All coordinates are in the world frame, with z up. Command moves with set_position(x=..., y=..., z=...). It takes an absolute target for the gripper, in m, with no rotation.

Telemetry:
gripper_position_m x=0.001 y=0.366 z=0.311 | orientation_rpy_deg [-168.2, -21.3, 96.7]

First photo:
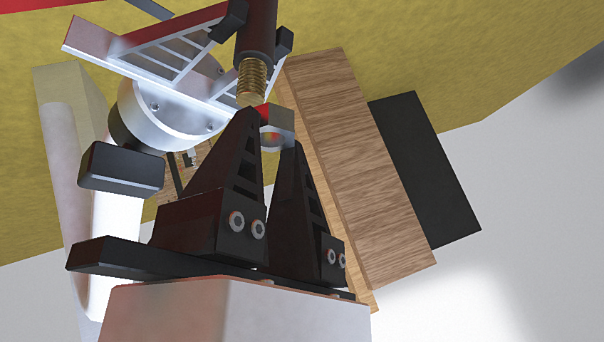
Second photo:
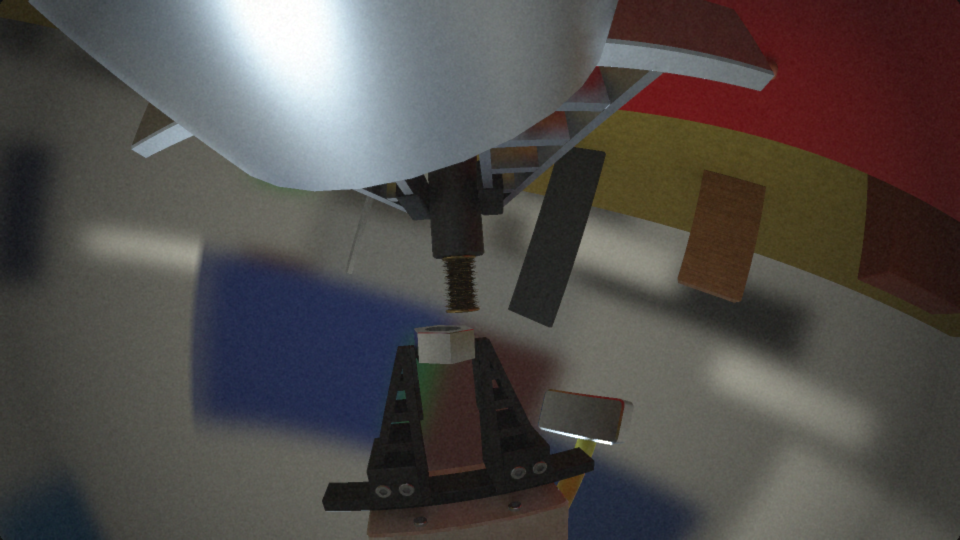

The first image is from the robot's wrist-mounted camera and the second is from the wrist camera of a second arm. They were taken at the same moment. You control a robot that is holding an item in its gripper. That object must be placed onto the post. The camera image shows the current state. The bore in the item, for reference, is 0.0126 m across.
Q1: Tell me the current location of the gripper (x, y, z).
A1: x=0.001 y=0.366 z=0.311

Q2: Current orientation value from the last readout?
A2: [-168.2, -21.3, 96.7]

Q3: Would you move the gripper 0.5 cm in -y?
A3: set_position(x=0.001, y=0.361, z=0.311)
